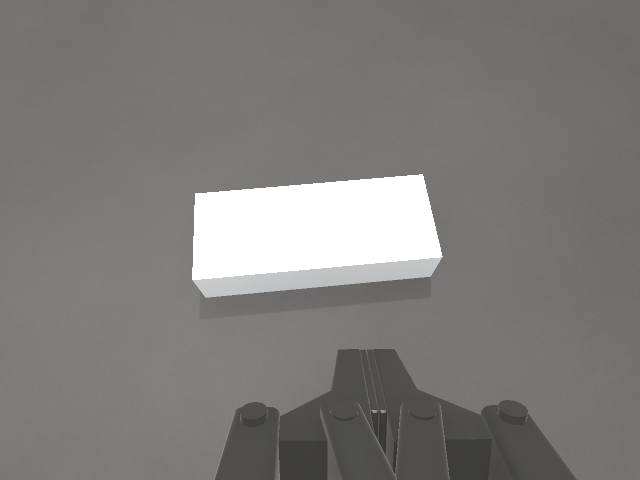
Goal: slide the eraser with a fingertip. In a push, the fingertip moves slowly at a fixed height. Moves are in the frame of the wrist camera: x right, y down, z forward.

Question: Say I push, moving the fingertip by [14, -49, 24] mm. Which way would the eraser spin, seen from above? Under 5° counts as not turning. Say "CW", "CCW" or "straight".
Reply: CCW
